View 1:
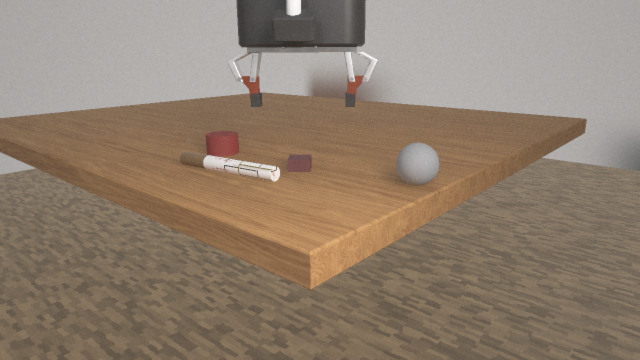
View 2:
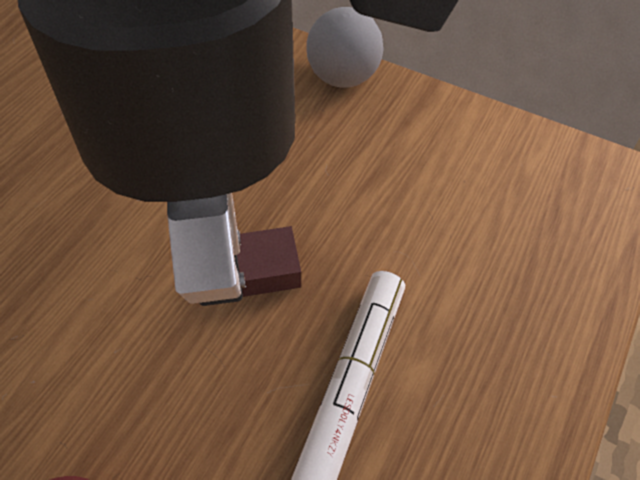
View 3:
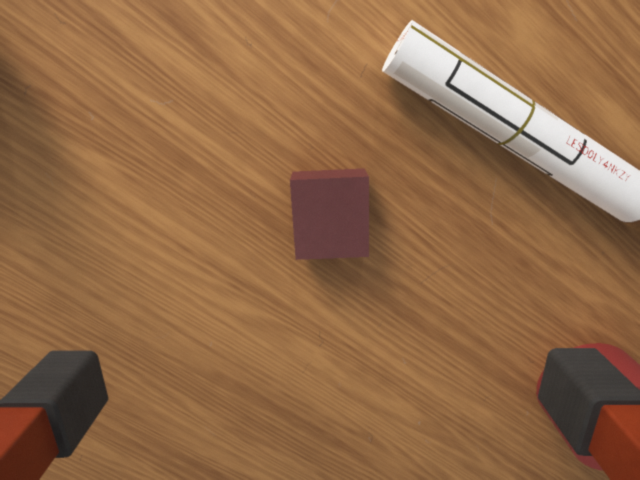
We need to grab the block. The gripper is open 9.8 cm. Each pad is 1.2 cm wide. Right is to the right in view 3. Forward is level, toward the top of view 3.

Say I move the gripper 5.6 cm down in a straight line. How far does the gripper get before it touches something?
All the way
